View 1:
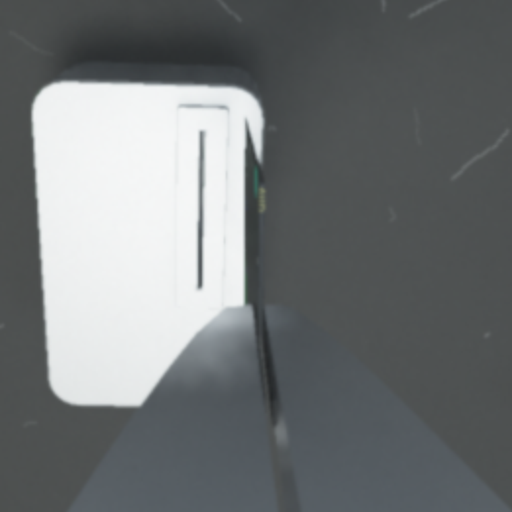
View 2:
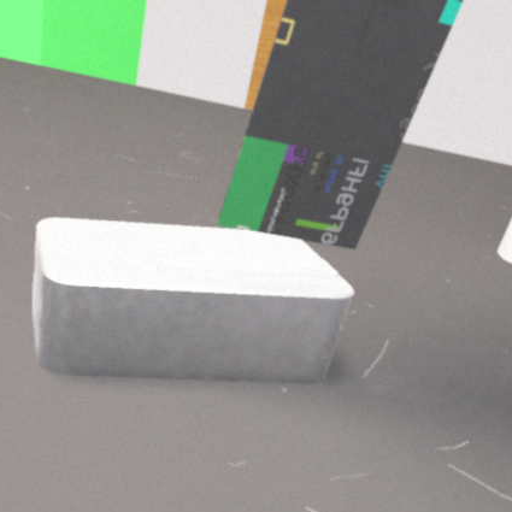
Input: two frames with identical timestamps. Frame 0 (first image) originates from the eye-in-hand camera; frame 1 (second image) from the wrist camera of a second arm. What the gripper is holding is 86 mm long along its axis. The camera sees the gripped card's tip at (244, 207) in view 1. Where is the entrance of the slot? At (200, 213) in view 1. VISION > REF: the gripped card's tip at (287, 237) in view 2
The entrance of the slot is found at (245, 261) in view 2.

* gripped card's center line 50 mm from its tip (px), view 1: (251, 264)
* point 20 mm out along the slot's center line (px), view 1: (198, 238)
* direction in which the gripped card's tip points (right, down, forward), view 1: [-0.03, -0.21, 0.98]
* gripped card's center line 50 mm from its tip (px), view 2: (345, 83)
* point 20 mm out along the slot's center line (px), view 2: (258, 208)
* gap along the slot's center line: 14.3 mm
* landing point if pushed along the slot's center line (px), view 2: (277, 275)
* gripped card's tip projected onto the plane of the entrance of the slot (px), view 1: (243, 191)
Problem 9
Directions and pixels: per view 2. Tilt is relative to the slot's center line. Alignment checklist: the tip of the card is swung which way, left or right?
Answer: left
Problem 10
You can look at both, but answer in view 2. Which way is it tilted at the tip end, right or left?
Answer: left
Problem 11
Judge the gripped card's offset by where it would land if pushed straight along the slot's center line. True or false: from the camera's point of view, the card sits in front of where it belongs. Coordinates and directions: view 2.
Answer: True
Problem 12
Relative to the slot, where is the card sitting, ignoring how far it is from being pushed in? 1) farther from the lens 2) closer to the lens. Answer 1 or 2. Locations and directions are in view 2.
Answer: 2
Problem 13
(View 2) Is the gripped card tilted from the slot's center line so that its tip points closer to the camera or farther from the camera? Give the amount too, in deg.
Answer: closer, 3 degrees
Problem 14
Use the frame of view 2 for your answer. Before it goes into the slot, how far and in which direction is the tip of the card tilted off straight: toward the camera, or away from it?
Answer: 3° toward the camera
